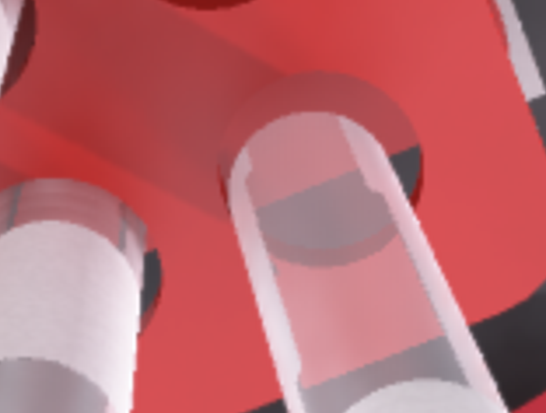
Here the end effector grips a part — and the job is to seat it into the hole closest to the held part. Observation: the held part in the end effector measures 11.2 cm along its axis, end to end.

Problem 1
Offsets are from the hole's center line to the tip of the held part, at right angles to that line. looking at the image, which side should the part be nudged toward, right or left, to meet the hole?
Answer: right
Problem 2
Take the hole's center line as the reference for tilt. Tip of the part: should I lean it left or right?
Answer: Right.
